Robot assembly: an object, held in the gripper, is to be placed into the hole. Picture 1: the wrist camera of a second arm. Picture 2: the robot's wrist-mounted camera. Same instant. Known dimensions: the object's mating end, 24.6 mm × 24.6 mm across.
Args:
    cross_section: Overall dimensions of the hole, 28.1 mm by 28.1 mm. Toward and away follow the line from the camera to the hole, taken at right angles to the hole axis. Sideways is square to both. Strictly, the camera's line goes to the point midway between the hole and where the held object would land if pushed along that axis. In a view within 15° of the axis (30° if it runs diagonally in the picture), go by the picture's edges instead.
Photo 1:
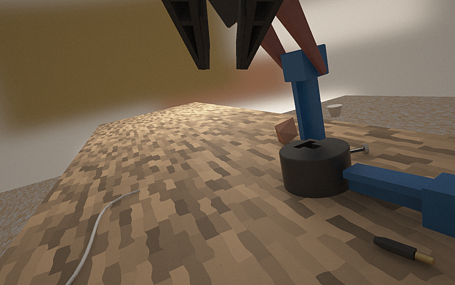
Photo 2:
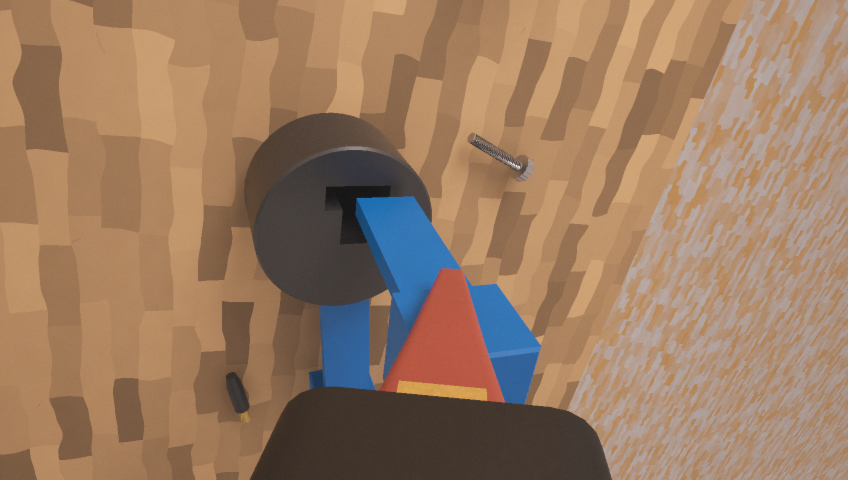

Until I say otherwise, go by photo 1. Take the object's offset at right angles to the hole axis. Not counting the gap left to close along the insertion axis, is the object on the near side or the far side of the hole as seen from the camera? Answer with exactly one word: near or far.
far
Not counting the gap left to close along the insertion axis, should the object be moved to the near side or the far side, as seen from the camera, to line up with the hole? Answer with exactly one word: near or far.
near
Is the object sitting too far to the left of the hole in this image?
No
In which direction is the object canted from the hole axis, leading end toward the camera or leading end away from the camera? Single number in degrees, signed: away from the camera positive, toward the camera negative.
2
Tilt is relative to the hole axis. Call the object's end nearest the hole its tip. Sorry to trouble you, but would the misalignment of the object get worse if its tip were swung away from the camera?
Yes
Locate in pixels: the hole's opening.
x=309, y=145
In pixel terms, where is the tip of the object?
x=315, y=137
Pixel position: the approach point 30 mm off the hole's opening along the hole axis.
x=306, y=121
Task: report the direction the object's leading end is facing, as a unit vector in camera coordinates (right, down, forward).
[0.23, 0.94, 0.27]
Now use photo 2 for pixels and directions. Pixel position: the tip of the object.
x=382, y=222
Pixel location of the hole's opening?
x=356, y=215
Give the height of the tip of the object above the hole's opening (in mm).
7 mm
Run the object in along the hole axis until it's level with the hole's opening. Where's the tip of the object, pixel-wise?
x=378, y=215
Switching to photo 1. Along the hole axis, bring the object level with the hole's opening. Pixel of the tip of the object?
x=315, y=143
